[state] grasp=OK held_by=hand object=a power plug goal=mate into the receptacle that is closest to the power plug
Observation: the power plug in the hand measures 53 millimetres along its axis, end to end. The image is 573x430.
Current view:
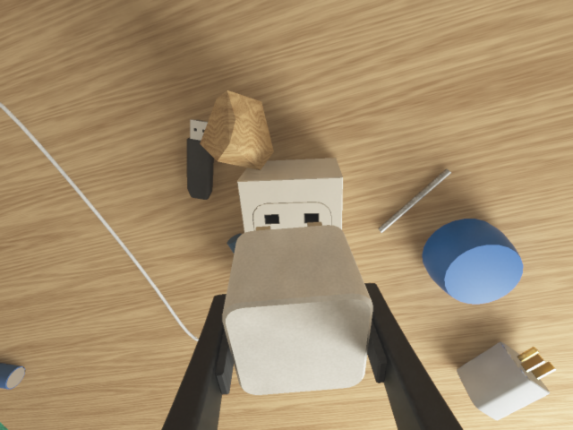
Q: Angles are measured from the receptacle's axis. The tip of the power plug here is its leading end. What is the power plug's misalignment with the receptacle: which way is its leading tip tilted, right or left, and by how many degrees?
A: Left, 7 degrees
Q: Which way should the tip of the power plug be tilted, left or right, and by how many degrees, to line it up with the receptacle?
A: Right, 7 degrees
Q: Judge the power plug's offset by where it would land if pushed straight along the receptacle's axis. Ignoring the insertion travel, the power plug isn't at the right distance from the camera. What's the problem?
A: It's too close to the camera.
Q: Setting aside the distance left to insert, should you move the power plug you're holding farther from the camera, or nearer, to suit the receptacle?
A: Farther
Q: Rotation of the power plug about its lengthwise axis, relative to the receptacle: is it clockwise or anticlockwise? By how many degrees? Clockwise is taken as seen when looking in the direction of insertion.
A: 0°
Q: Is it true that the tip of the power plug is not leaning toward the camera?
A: No
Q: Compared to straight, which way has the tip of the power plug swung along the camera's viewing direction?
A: Toward the camera
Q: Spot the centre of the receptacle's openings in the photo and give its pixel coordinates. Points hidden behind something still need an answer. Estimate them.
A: (292, 233)
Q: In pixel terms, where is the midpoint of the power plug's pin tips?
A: (290, 245)
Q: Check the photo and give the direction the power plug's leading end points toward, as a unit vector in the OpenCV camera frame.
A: [-0.04, -0.50, 0.87]
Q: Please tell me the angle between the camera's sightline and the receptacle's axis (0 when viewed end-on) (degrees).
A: 29°
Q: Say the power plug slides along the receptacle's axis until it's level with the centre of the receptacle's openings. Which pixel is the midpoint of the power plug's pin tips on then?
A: (293, 216)
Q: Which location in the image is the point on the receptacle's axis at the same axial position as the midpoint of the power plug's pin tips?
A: (288, 265)
